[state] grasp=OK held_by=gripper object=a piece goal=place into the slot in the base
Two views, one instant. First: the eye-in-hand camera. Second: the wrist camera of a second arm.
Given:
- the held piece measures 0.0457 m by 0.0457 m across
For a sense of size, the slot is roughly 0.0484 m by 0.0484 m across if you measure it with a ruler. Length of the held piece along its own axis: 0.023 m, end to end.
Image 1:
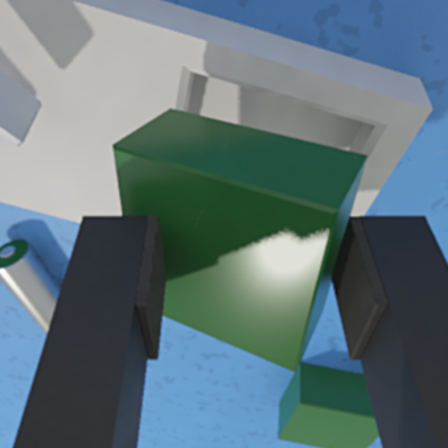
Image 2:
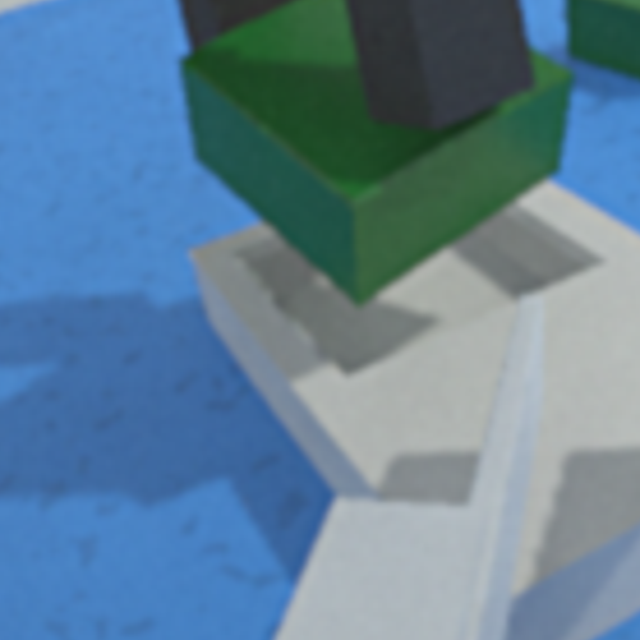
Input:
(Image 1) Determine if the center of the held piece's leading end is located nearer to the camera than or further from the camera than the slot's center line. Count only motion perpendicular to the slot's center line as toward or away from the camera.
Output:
Nearer
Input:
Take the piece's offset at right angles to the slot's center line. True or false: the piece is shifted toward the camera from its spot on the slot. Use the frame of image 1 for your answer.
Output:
True
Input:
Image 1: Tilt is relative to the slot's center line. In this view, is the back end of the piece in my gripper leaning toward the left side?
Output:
Yes
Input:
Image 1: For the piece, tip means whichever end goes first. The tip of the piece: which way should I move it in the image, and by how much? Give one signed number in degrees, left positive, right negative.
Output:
19°
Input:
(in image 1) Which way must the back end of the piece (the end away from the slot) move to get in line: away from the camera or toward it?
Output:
Away from the camera
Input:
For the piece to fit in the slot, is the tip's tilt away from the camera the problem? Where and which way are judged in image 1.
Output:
Yes
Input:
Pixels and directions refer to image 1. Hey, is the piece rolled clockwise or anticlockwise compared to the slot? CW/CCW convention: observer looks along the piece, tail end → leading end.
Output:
Anticlockwise
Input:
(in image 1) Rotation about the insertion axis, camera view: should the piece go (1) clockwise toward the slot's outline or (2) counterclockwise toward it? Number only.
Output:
1
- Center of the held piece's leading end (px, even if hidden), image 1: (253, 215)
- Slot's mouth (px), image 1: (255, 179)
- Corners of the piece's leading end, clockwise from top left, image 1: (174, 110), (364, 156), (322, 307), (178, 254)
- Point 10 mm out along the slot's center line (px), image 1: (252, 201)
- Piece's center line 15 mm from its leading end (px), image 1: (226, 248)
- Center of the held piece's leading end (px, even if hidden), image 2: (375, 166)
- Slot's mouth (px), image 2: (407, 256)
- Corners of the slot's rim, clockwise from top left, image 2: (243, 253), (455, 172), (591, 261), (345, 369)
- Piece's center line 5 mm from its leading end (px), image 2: (374, 145)
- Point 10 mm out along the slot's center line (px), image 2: (399, 208)
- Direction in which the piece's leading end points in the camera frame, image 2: [-0.13, 0.64, 0.76]
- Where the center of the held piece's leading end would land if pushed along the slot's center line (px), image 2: (392, 262)
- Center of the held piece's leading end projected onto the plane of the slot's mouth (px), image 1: (259, 171)
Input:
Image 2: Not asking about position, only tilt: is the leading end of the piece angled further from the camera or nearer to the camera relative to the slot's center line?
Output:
Further
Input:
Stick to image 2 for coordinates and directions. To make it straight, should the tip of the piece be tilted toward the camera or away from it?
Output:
The tip should be tilted 19° toward the camera.
